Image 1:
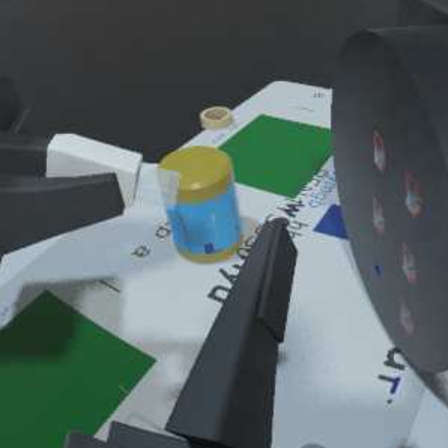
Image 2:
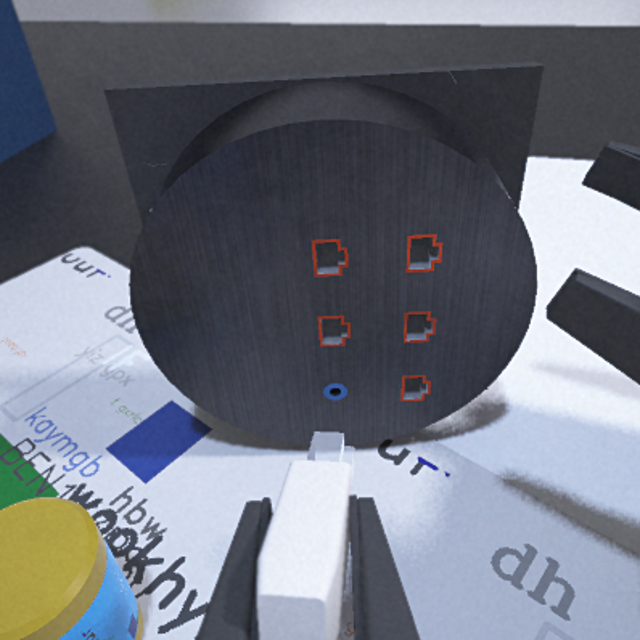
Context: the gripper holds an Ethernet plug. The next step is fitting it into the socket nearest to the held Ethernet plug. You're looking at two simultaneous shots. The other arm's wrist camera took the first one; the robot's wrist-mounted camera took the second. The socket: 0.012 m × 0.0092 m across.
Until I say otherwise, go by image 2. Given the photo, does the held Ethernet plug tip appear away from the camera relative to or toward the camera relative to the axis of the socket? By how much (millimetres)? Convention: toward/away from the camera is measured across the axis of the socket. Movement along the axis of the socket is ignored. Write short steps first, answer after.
Image 2: leading end at (329, 454), socket at (327, 258)
Image 1: leading end at (177, 191), socket at (378, 152)
Let g be the gap along the axis, d the offset away from image 2's camera, and s the offset to the right in image 2
s ≈ 0.0 mm
In image 2 it looks 44.0 mm out along the axis: 0.54 g + 0.84 d = 44.0
In image 1 it looks 72.7 mm out along the axis: 0.95 g + 0.18 d - 0.26 s = 72.7
Solving: g = 75.8 mm, d = 3.6 mm
Answer: Away, 3.6 mm

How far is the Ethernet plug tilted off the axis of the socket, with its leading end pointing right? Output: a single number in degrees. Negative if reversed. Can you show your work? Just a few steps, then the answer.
Leading end at (329, 454)
30 mm back along its center line: (310, 546)
If it were straight, that would be at (331, 587)
The difference has a component of 20.3 px left
At about 5.59 px/mm, that's 20.3 / 5.59 = 3.6 mm
Its rear end leans asin(3.6 / 30) = 7° that way, so its leading end points right
Answer: 7

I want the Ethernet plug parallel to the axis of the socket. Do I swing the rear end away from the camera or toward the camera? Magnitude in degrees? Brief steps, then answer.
If it were straight, the Ethernet plug would be seen about 52° from end-on
It's seen about 32° from end-on
Its rear end leans 52 - 32 = 20° toward the camera, so its leading end points away from the camera
Answer: Away, 20°
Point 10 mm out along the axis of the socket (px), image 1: (353, 156)
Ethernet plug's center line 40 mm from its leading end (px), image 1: (71, 162)
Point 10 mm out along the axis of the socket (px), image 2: (327, 275)
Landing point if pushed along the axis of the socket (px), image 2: (327, 267)
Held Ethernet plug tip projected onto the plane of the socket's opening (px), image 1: (378, 160)
